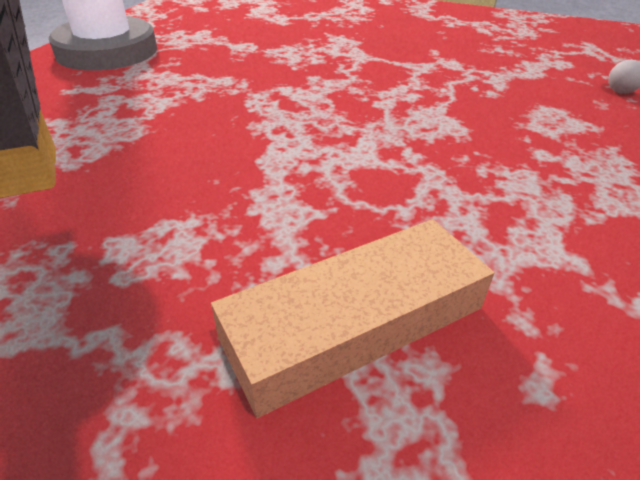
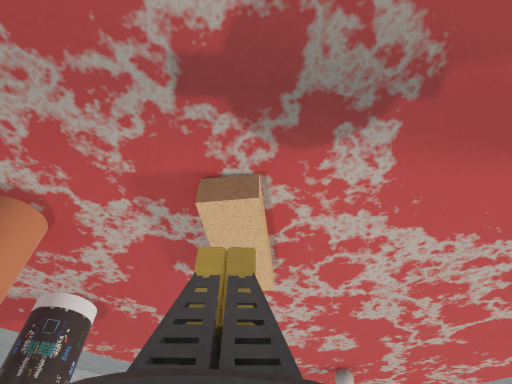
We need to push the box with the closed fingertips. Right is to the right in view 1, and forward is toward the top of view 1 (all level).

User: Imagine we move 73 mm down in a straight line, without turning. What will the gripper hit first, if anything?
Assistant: Nothing
